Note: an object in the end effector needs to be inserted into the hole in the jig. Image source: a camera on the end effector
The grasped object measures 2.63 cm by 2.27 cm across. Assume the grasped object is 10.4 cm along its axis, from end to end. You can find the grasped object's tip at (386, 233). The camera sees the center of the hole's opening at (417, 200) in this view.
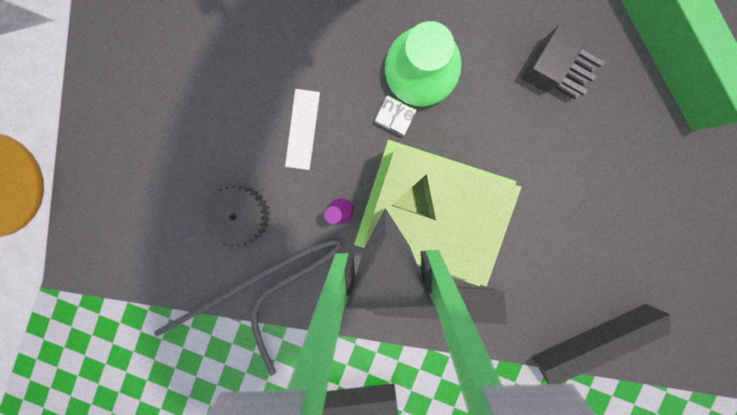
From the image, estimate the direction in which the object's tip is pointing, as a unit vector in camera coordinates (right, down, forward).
[0.04, -0.07, 1.00]
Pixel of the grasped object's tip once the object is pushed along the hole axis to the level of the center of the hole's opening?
(386, 233)
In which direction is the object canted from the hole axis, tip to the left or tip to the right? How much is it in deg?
right, 0.5°
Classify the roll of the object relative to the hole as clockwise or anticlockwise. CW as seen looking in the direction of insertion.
anticlockwise
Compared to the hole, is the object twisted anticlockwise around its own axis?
yes
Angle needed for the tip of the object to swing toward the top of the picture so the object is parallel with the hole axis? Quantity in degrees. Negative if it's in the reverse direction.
-1.0
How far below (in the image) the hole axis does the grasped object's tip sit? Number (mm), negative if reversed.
19
